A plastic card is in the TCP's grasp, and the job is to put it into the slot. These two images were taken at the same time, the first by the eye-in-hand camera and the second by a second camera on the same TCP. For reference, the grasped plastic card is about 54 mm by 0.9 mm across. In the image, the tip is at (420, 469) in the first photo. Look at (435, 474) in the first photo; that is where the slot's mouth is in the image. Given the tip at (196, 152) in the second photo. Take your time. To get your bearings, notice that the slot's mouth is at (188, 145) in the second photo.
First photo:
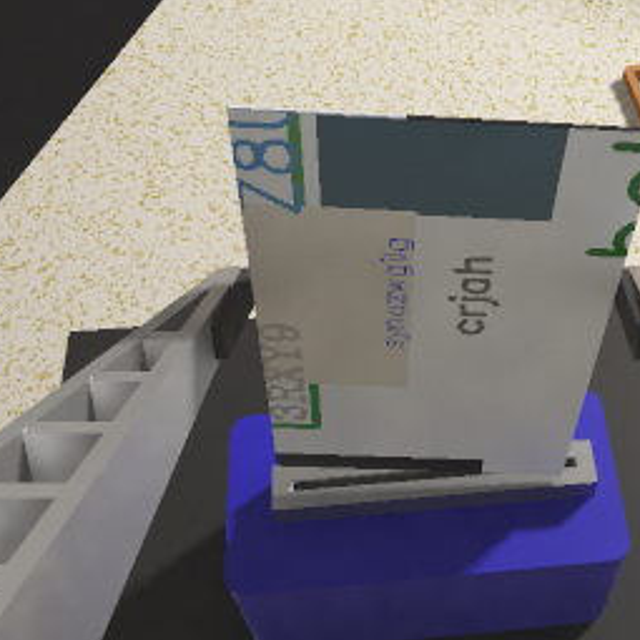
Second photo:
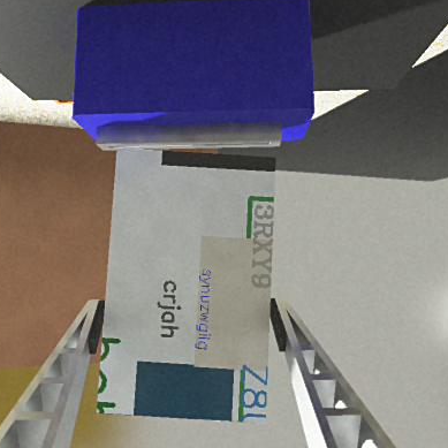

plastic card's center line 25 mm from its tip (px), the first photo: (426, 395)
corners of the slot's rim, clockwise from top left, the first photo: (295, 481), (570, 458), (572, 466), (295, 489)
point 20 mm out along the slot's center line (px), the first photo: (434, 424)
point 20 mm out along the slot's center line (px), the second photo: (188, 203)
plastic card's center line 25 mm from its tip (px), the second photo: (192, 226)
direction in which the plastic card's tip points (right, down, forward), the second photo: [0.06, -0.99, 0.12]
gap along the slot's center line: 2.7 mm
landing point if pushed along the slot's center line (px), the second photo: (196, 144)
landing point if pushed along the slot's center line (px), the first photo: (420, 475)

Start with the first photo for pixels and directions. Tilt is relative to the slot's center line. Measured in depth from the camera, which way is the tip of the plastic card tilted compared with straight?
Toward the camera

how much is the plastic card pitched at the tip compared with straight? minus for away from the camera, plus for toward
+4°

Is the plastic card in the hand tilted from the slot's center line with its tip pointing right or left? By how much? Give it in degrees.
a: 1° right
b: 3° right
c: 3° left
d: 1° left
c

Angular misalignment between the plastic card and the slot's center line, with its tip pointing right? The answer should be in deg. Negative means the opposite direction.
-3

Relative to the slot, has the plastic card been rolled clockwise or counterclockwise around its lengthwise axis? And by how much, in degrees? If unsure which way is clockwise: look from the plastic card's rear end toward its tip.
6° clockwise

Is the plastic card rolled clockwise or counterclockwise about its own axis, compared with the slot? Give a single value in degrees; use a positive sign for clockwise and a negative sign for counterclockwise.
6
